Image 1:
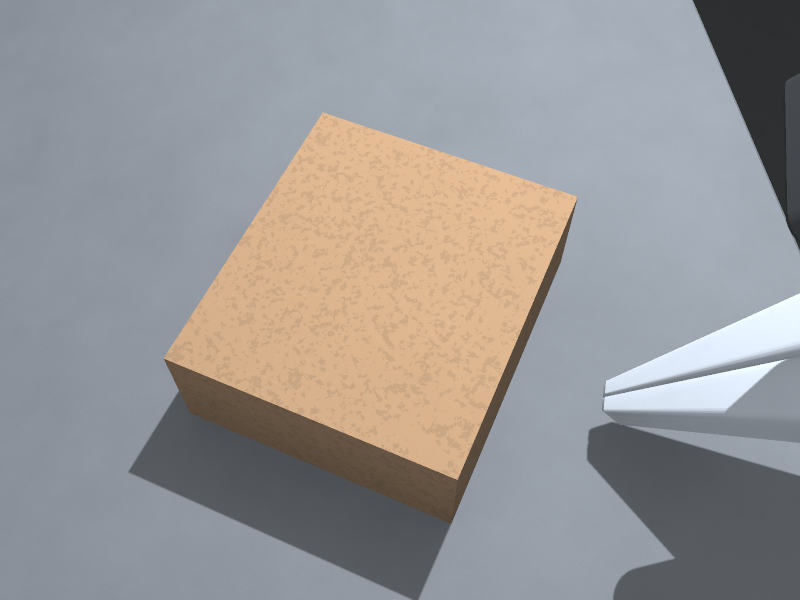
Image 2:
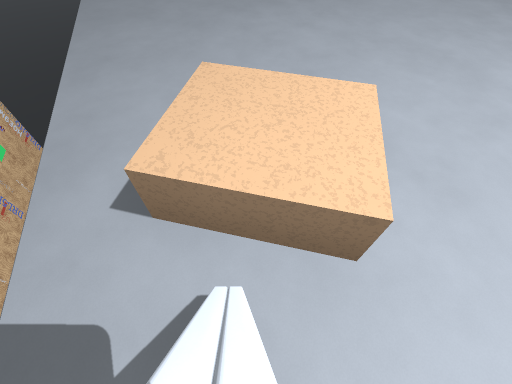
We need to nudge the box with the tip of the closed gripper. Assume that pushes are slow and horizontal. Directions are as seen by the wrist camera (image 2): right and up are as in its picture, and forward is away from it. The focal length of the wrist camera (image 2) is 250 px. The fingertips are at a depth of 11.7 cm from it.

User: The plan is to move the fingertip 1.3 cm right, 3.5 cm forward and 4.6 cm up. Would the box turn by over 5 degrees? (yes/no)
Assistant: no
